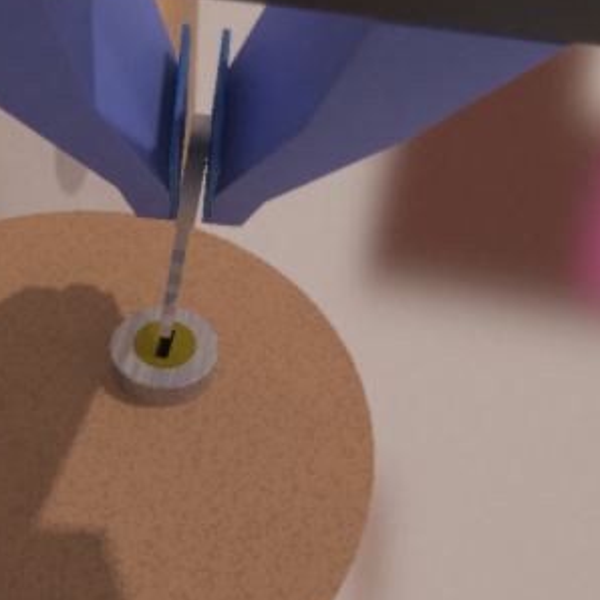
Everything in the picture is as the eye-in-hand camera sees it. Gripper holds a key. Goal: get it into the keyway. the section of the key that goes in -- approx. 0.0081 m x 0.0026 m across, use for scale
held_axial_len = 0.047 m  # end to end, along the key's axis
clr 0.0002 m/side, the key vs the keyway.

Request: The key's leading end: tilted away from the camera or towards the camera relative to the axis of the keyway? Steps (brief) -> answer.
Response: If it were straight, the key would be seen about 41° from end-on
It's seen about 68° from end-on
Its rear end leans 68 - 41 = 27° away from the camera, so its leading end points towards the camera
Answer: Towards
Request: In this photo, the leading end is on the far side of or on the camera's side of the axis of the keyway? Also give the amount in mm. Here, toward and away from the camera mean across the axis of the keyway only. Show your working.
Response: Leading end at [164, 334], keyway at [165, 343]
Gap along the axis ≈ 6.1 mm
Pushed straight in, it lands at [163, 353]
Its miss has a component of 9.7 px towards the camera
Scale that way ≈ 3.49 px/mm
Offset = 9.7 / 3.49 = 2.8 mm
Answer: 2.8 mm to the camera's side
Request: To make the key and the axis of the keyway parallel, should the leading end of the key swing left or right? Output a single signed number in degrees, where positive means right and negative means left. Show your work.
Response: Leading end at [164, 334]
30 mm back along its center line: [188, 197]
If it were straight, that would be at [170, 224]
The difference has a component of 17.2 px right
At about 5.24 px/mm, that's 17.2 / 5.24 = 3.3 mm
Its rear end leans asin(3.3 / 30) = 6° that way, so its leading end points left
Answer: 6
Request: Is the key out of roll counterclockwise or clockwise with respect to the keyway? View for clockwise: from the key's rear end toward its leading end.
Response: Counterclockwise
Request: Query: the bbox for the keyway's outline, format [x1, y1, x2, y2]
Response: [154, 328, 175, 359]
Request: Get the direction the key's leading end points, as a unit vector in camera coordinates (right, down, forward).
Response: [-0.19, 0.95, 0.24]
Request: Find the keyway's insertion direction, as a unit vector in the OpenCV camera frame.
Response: [-0.11, 0.75, 0.66]
